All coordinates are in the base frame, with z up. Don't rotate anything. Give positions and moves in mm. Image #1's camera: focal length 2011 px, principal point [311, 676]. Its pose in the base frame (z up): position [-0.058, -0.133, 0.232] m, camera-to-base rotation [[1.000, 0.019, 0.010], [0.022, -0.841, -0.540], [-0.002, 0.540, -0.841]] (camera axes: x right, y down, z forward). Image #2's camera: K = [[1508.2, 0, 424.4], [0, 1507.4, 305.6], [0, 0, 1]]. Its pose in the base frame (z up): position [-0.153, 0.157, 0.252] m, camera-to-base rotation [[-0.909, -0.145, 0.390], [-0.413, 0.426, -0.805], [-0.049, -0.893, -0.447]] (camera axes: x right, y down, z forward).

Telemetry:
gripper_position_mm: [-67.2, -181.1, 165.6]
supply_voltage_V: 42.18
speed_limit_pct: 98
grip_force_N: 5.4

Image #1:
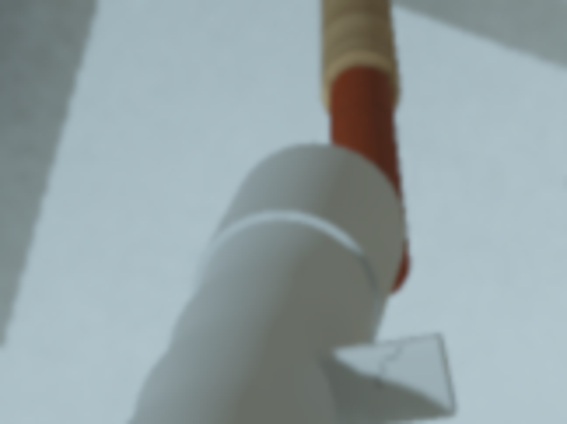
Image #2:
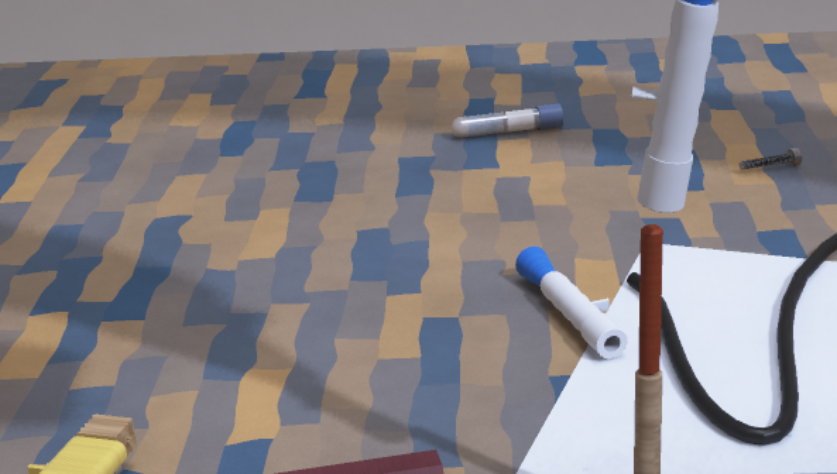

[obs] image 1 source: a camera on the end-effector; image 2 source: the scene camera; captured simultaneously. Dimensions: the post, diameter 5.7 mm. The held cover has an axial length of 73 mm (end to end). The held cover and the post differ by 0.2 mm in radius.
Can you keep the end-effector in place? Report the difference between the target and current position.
[0.0, 0.0, 0.0]
